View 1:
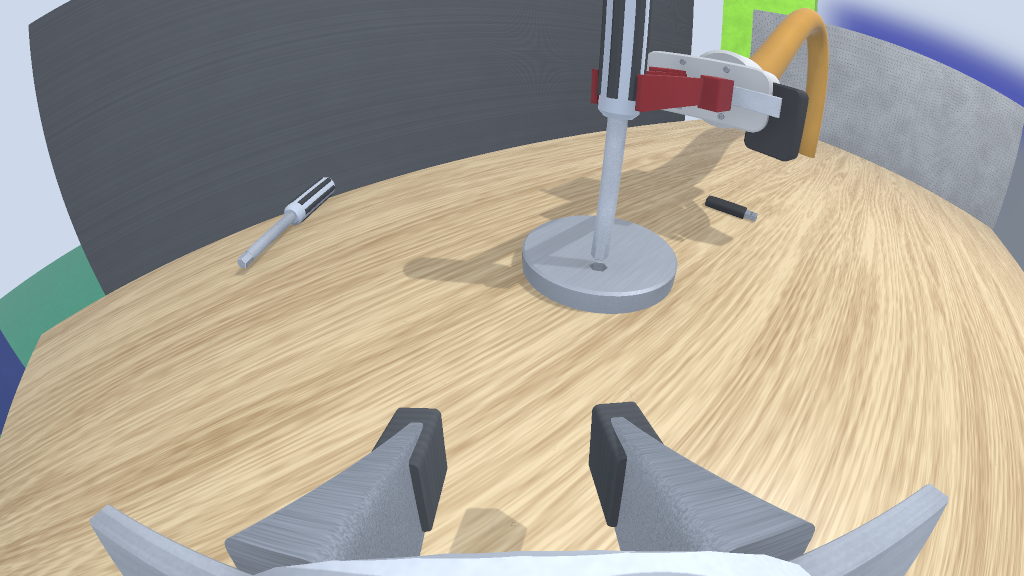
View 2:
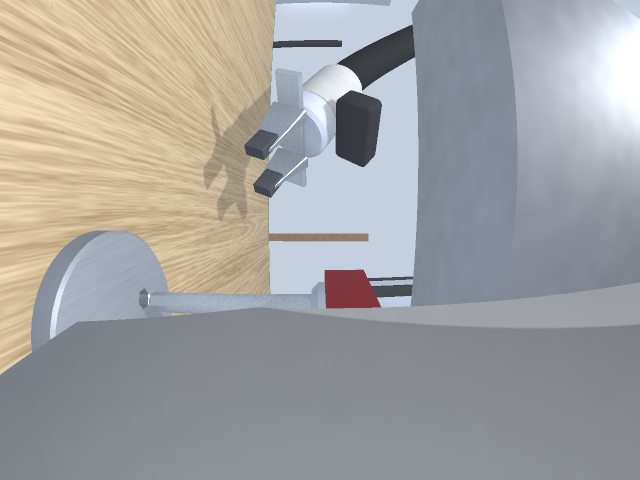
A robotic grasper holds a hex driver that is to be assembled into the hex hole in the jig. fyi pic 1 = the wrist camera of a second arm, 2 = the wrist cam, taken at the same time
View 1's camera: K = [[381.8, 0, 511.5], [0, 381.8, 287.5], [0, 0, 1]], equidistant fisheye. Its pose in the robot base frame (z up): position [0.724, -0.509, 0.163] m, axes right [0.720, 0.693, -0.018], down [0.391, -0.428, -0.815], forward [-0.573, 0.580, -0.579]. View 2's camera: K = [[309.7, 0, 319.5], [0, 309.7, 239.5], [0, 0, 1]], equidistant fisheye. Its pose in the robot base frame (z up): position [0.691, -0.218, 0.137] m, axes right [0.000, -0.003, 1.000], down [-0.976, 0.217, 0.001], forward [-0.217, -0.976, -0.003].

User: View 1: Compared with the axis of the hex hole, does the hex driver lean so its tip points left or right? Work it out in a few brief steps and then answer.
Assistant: Tip at (599, 256)
50 mm back along its center line: (611, 172)
If it were straight, that would be at (607, 172)
The difference has a component of 3.6 px right
At about 1.96 px/mm, that's 3.6 / 1.96 = 1.8 mm
Its tail end leans asin(1.8 / 50) = 2° that way, so its tip points left
Answer: Left
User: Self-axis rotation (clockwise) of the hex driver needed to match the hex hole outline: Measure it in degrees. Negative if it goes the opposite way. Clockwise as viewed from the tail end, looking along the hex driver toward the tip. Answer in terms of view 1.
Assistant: -2
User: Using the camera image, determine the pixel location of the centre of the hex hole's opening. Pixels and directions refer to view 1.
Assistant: (598, 266)
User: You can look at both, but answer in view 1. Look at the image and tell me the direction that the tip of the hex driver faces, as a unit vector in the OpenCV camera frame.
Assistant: [-0.02, 0.81, 0.58]
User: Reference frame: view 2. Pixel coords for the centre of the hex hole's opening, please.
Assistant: (144, 298)
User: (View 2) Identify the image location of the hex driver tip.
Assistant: (153, 301)
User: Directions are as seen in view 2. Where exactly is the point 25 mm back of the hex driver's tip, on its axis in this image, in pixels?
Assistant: (196, 303)
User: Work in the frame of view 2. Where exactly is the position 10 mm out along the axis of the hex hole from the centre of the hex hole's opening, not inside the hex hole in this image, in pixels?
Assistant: (160, 299)
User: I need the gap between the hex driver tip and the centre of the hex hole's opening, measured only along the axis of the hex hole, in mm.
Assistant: 5.7
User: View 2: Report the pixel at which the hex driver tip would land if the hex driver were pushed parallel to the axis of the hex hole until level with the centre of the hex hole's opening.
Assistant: (143, 300)
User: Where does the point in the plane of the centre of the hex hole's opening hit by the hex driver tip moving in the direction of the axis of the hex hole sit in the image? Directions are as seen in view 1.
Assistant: (598, 265)
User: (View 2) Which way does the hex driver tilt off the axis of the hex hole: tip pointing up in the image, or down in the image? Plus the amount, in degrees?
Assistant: 1° down
